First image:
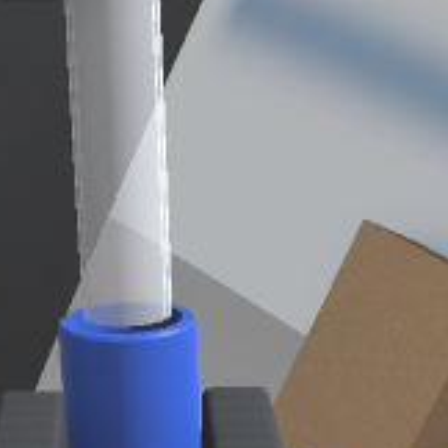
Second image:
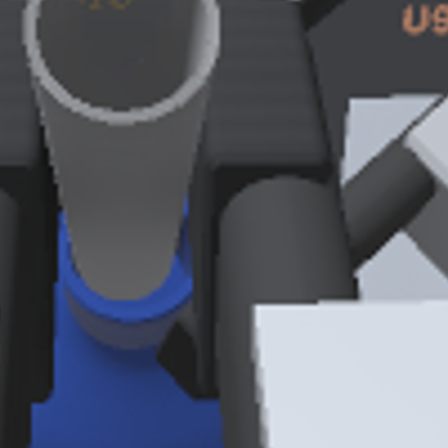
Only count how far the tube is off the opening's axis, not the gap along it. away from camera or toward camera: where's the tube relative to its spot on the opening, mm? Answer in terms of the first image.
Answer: away from camera, 1.0 mm

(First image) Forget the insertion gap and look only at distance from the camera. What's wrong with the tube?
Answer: Too far from the camera.
